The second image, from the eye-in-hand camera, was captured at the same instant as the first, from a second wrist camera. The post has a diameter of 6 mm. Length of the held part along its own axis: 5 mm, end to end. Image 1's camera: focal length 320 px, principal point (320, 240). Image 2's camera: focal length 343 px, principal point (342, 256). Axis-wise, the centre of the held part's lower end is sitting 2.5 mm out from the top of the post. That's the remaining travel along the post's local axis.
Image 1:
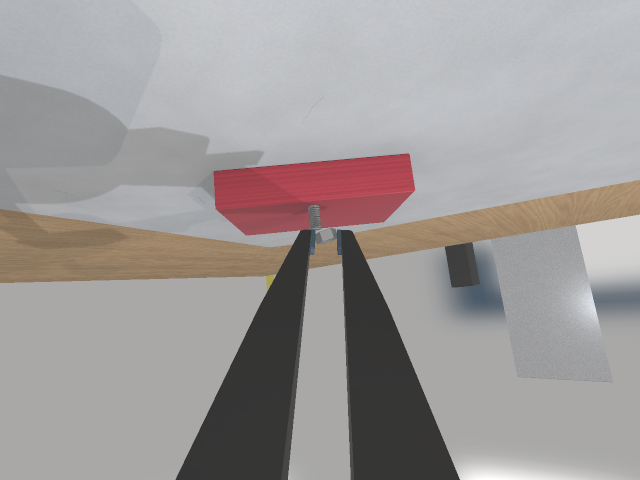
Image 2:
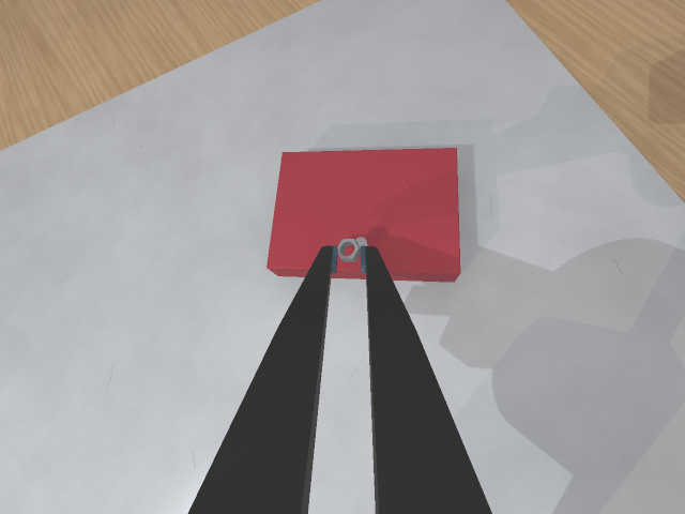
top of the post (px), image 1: (316, 229)
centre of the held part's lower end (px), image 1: (324, 231)
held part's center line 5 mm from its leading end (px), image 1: (327, 241)
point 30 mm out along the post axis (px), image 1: (322, 288)
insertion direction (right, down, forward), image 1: [-0.10, -0.98, 0.16]
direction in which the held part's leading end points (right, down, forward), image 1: [-0.31, -0.94, 0.15]
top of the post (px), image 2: (360, 242)
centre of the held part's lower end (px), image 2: (351, 252)
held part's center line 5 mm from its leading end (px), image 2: (347, 248)
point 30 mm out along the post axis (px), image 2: (353, 217)
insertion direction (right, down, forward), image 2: [0.15, 0.29, 0.95]
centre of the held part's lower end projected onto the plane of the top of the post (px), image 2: (351, 253)
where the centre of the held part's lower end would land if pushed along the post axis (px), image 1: (324, 226)
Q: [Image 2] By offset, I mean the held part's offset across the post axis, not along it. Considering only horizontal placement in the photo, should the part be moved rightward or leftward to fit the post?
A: It should be moved rightward.
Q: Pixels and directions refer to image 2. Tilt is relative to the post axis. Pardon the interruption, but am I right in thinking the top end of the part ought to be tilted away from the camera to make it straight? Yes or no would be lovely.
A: No
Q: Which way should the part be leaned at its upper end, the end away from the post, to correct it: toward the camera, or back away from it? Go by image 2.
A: Toward the camera
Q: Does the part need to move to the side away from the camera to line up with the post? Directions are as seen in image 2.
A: Yes
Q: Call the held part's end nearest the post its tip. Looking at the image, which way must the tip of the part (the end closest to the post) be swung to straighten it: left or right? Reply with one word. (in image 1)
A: right
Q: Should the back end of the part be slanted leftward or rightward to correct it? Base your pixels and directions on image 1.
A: It should be slanted leftward.
